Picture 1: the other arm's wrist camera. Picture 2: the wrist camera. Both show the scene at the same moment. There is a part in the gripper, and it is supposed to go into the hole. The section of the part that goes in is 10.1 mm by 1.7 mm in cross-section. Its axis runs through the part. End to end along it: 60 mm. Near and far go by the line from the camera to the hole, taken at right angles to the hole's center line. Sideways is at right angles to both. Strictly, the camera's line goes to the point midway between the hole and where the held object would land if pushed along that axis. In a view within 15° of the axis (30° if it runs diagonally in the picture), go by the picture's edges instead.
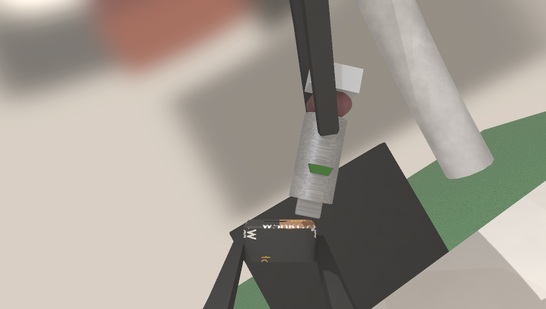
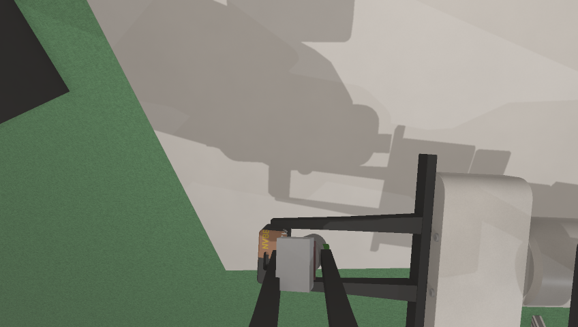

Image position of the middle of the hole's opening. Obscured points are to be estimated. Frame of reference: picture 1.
(275, 221)

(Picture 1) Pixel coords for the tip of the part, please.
(307, 216)

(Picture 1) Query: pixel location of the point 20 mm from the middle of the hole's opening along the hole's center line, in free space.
(275, 180)

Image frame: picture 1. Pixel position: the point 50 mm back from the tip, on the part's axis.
(330, 93)

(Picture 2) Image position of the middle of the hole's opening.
(265, 261)

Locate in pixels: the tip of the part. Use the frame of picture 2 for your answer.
(315, 248)

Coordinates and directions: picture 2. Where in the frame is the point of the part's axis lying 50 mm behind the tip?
(297, 261)

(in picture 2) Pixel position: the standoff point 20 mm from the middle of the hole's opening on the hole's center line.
(256, 273)

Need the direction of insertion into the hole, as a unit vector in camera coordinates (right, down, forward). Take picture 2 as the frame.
[0.15, -0.06, 0.99]

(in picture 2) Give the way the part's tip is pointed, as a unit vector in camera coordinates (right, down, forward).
[0.20, 0.14, 0.97]

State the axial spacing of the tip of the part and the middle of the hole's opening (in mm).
7.6 mm

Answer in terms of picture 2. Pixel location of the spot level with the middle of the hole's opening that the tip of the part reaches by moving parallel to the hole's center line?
(317, 244)

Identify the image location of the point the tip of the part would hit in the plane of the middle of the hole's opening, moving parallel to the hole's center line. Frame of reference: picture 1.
(307, 235)

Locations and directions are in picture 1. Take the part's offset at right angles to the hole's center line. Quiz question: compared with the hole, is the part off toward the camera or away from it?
Toward it

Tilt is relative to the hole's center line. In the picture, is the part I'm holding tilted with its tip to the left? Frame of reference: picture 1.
Yes

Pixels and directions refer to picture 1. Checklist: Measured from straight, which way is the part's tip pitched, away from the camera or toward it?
The tip is pitched 4° toward the camera.

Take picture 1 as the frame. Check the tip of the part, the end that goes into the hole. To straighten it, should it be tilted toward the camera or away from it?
Away from it

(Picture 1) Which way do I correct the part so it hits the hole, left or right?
left

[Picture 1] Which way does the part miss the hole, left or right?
right
